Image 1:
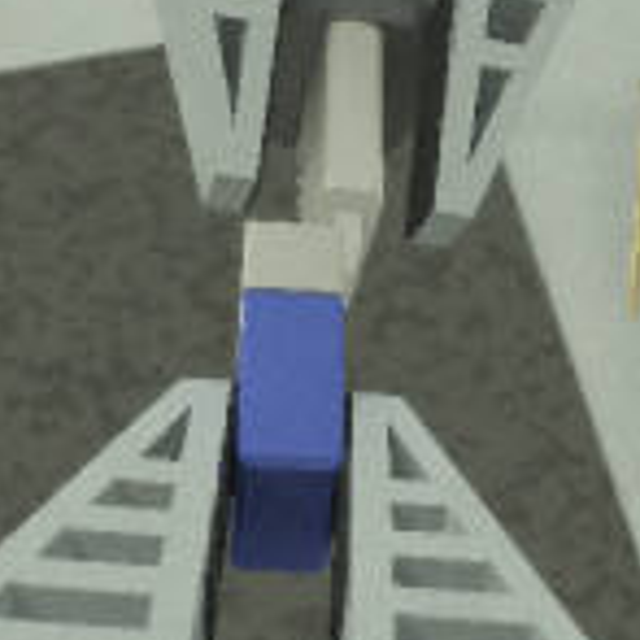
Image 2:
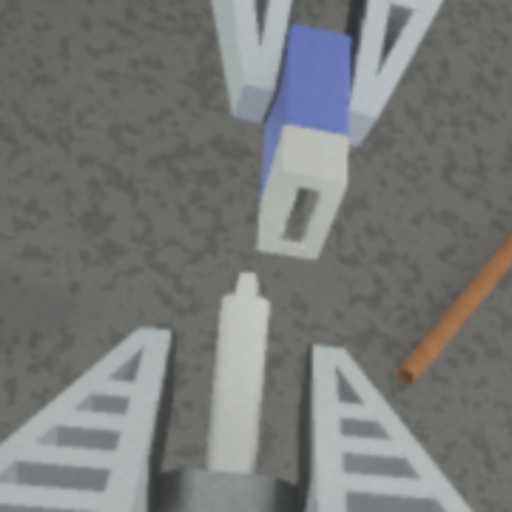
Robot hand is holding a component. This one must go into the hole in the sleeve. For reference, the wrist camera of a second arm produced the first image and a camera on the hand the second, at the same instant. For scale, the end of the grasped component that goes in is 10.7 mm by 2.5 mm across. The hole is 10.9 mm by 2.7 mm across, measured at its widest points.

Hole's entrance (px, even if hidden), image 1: (288, 288)
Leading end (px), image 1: (335, 300)
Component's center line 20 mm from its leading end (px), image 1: (337, 149)
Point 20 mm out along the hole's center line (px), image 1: (291, 122)
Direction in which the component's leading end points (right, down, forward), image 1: [0.01, 0.83, -0.57]
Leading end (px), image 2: (246, 289)
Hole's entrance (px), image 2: (300, 217)
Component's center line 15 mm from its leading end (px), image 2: (237, 394)
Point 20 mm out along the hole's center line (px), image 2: (293, 357)
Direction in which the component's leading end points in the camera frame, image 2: [0.05, -0.91, 0.40]
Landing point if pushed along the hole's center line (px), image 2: (249, 250)
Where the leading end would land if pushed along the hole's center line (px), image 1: (335, 352)

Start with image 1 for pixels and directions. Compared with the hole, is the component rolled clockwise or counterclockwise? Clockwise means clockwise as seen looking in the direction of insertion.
Counterclockwise

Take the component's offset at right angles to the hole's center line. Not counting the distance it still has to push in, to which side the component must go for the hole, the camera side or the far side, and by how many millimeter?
To the camera side, 8.7 mm.

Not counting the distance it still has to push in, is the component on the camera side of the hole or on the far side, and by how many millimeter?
On the far side, 8.7 mm.

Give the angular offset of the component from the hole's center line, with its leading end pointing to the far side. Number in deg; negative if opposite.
-1.8

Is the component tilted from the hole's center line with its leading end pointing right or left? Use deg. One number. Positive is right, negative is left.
-0.7

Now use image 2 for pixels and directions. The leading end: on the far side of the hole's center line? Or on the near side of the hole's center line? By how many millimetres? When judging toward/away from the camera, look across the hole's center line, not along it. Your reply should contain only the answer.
7.5 mm to the far side
